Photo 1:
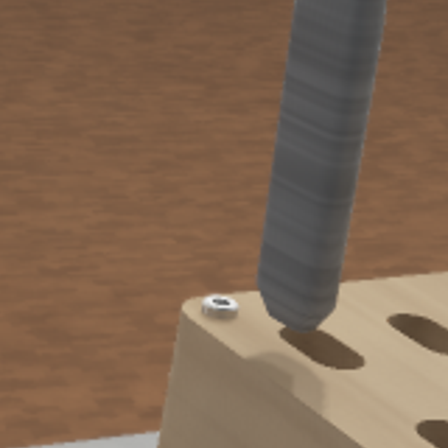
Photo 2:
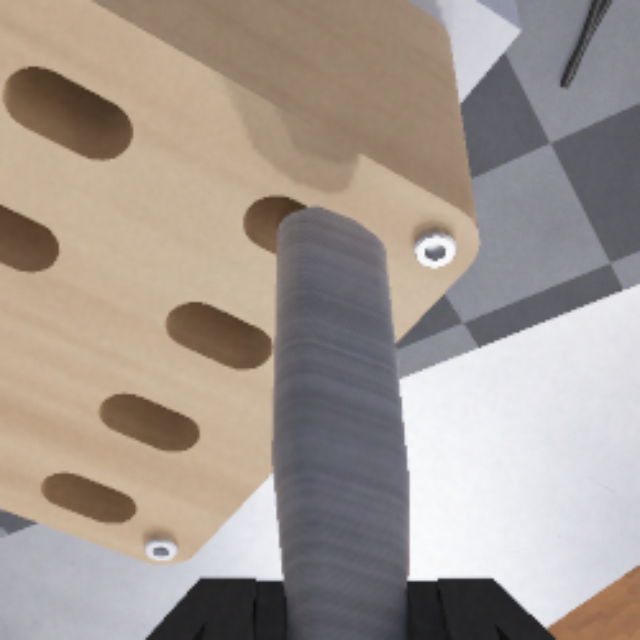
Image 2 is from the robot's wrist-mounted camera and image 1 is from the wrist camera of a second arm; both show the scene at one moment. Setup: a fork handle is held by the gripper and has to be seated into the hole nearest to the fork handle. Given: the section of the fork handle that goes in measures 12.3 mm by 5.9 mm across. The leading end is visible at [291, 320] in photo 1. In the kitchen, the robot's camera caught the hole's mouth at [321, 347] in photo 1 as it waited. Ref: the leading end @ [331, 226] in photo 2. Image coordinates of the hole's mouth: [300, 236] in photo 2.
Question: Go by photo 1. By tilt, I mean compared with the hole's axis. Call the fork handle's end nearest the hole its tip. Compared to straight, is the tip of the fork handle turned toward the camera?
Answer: No
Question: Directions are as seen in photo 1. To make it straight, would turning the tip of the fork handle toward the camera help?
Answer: Yes
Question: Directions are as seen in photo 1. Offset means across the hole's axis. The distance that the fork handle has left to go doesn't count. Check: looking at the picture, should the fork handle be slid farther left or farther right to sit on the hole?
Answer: Farther right
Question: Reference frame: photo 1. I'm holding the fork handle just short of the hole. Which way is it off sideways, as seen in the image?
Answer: Left.
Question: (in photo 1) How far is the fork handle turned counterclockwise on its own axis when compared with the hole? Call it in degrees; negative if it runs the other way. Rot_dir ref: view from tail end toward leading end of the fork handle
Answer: 9.8
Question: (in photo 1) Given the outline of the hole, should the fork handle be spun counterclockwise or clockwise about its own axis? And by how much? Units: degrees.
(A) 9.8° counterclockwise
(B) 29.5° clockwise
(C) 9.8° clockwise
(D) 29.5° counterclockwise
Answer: C
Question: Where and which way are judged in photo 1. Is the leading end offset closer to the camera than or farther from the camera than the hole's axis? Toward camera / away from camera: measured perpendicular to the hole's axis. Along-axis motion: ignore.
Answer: Closer
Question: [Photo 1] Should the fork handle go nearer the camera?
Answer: No
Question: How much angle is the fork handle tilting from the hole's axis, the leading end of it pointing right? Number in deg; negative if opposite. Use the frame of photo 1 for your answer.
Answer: 2.7
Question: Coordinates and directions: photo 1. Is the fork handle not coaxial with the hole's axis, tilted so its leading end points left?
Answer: No
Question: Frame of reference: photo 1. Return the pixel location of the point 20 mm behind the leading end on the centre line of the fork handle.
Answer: [313, 180]
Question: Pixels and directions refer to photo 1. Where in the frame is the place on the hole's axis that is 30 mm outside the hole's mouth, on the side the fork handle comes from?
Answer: [369, 130]
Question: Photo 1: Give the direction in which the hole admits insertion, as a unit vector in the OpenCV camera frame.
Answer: [-0.10, 0.87, 0.49]
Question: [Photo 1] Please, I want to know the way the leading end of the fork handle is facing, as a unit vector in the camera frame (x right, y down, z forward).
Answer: [-0.03, 0.81, 0.58]
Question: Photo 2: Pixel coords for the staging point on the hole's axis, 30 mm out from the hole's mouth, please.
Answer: [298, 423]
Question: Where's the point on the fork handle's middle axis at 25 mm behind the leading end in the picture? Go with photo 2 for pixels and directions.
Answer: [336, 358]
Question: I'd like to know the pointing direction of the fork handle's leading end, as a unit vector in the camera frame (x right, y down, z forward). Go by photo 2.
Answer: [-0.01, -0.64, 0.77]
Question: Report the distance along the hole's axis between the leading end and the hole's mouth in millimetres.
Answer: 4.5 mm
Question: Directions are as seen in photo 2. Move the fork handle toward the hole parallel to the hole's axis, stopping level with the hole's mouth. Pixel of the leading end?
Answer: [330, 202]
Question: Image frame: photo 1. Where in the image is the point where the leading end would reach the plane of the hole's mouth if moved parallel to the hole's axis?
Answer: [284, 350]
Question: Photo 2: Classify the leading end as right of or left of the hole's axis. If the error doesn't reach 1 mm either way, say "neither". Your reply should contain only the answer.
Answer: Right
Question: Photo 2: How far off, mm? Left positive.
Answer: -3.4 mm
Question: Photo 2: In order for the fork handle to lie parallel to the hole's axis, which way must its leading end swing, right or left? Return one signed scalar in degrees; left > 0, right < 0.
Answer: -0.6
